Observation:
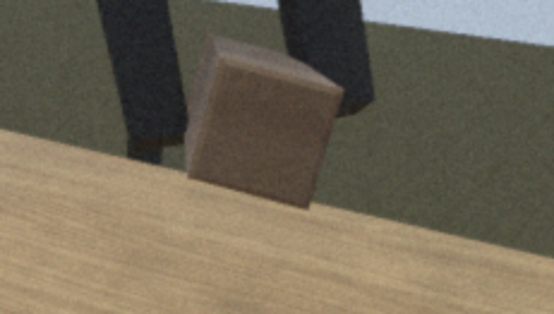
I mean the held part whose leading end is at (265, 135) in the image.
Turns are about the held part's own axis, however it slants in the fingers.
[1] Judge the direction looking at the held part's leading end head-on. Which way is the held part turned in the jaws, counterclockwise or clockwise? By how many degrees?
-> Clockwise, 25°
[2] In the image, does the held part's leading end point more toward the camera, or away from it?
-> Toward
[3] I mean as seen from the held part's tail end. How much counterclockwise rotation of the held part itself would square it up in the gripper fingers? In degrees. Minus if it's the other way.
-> -25
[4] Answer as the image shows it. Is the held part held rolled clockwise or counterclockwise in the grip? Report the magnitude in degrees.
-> Clockwise, 25°
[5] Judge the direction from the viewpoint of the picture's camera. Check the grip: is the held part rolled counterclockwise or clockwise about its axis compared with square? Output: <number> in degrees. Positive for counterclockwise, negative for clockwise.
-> -25
